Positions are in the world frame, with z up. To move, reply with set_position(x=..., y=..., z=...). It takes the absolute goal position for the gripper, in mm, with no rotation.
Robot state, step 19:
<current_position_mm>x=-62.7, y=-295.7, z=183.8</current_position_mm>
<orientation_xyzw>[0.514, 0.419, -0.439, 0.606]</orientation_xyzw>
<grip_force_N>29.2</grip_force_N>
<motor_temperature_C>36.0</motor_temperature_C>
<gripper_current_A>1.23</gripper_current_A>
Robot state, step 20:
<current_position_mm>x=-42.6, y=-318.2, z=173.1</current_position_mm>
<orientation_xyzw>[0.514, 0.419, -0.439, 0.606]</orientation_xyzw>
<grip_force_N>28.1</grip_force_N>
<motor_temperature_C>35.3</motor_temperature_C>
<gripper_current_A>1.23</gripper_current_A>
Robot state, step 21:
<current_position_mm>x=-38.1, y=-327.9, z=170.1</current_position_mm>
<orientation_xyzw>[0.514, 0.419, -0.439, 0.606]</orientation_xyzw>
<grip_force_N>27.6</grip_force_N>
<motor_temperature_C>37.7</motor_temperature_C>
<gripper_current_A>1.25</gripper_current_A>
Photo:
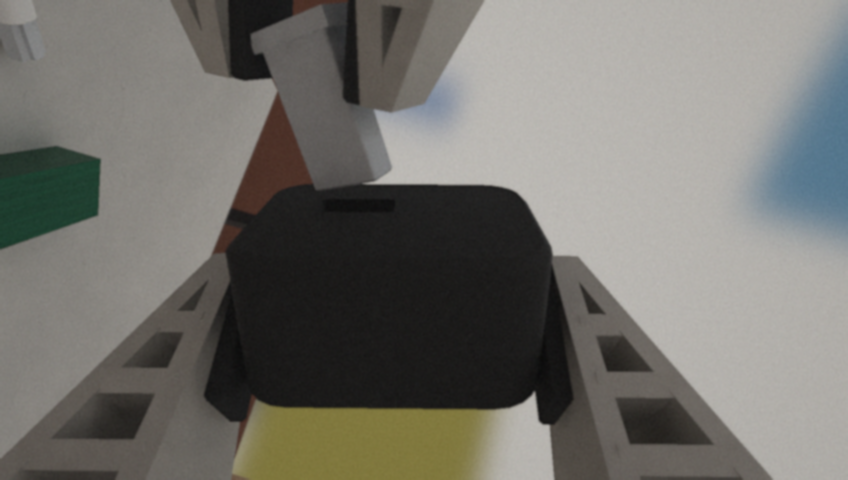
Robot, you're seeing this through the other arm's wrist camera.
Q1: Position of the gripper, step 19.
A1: x=-62.7, y=-295.7, z=183.8
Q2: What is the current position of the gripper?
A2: x=-38.1, y=-327.9, z=170.1
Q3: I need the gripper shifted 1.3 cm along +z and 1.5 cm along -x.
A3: set_position(x=-53.1, y=-327.9, z=183.1)
